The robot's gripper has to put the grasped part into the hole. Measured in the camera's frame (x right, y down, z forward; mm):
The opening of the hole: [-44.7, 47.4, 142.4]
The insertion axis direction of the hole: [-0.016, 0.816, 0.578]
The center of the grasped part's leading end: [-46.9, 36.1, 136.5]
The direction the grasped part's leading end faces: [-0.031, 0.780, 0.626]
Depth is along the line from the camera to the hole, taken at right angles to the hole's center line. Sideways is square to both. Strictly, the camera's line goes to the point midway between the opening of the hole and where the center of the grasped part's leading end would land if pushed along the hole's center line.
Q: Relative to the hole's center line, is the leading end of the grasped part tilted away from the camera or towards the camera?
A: away
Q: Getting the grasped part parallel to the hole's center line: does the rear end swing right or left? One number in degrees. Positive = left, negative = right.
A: -1
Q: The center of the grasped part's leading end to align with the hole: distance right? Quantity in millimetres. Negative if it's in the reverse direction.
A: 1.4
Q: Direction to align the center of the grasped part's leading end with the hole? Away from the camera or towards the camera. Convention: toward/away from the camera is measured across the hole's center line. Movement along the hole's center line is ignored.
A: towards
